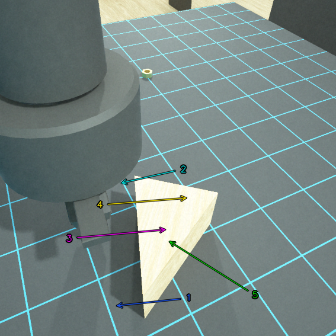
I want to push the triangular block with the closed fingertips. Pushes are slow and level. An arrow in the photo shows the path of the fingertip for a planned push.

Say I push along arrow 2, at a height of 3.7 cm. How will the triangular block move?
It slides, and turns counterclockwise by about 20° (seen from above).
